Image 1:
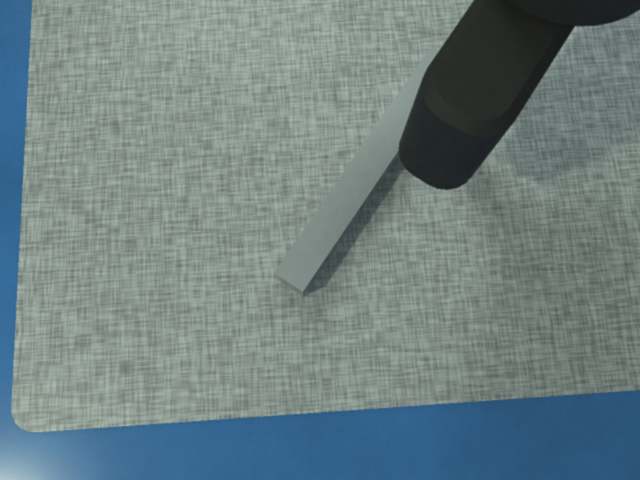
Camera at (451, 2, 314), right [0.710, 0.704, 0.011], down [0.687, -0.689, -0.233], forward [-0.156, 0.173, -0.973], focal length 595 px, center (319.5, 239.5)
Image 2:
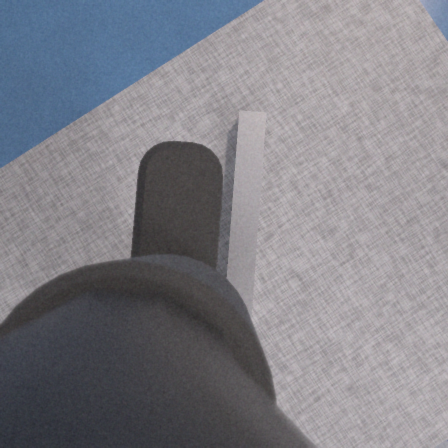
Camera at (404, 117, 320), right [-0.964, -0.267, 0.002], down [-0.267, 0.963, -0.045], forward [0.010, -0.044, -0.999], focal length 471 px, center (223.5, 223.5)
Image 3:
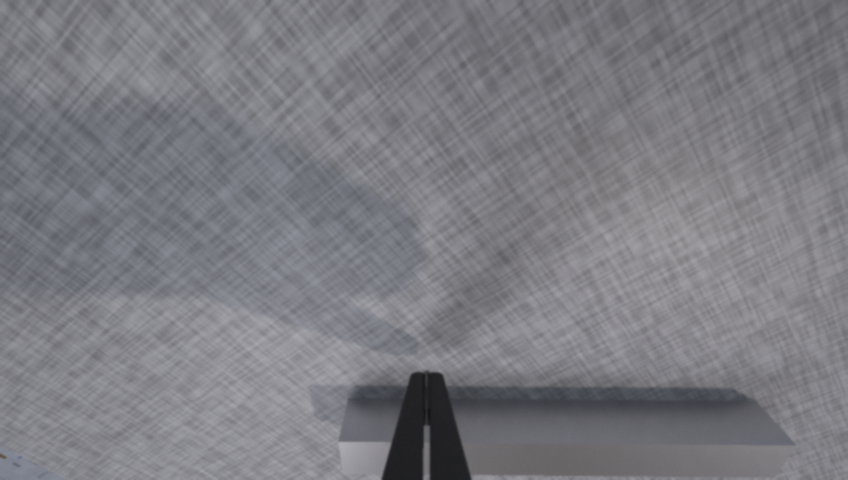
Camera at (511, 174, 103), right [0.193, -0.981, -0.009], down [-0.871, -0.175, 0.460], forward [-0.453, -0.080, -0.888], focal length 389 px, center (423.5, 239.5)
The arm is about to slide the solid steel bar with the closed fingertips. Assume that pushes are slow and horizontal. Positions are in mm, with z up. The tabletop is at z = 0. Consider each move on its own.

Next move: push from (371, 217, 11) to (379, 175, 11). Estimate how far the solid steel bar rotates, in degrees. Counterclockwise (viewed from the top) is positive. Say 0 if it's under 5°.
0

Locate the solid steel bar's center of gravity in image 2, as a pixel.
(243, 229)

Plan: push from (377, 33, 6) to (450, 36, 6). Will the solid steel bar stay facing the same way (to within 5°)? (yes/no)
no

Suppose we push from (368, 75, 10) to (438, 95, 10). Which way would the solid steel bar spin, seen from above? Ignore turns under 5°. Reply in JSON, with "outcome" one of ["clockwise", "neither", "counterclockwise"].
{"outcome": "counterclockwise"}

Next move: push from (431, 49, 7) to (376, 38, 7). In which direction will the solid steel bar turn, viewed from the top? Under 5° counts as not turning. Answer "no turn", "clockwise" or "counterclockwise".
clockwise

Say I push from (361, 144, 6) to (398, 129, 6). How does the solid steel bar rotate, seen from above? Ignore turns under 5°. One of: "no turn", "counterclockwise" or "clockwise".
clockwise

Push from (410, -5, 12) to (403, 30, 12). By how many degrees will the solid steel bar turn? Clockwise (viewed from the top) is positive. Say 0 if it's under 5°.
0

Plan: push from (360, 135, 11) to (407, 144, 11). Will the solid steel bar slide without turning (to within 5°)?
No.
